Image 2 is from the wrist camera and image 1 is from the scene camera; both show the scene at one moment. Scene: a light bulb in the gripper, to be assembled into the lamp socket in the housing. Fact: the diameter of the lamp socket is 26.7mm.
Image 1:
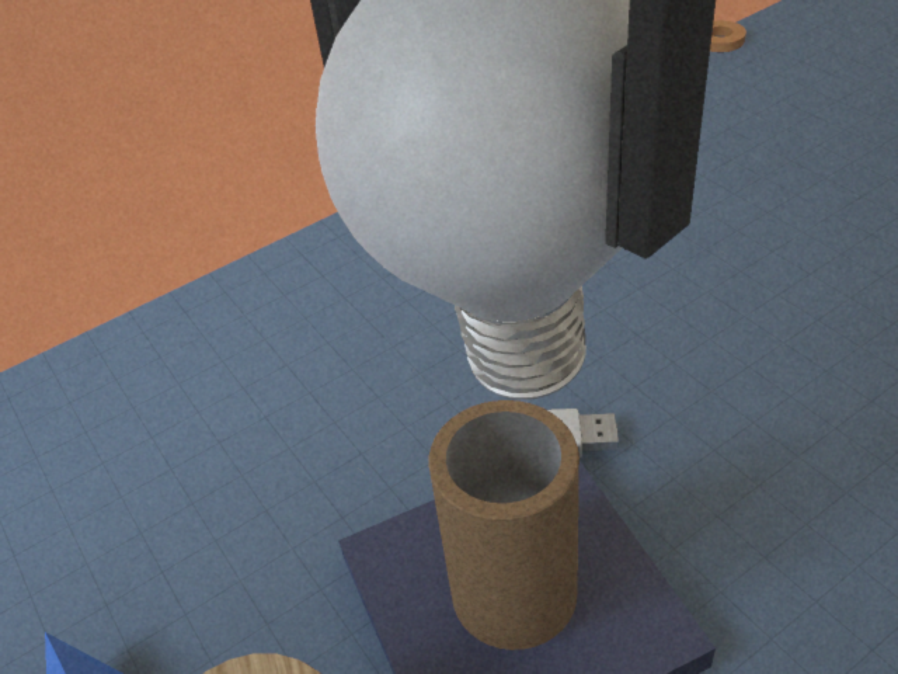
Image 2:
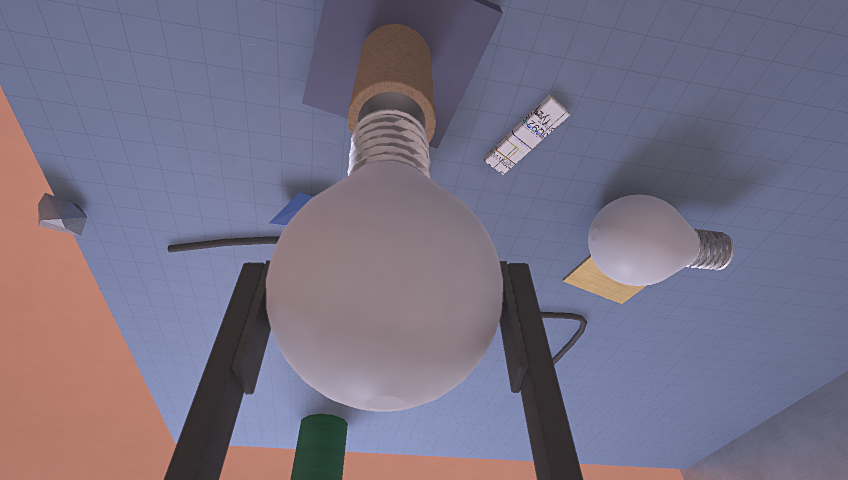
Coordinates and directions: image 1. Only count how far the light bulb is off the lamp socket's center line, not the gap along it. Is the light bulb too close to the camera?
No.
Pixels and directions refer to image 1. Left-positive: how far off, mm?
-6.8 mm
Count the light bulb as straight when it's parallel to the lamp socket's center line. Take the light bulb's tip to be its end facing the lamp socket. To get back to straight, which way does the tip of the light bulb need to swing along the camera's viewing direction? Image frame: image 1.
Toward the camera
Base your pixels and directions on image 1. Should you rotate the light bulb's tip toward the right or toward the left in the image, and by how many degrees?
Toward the left, 4°
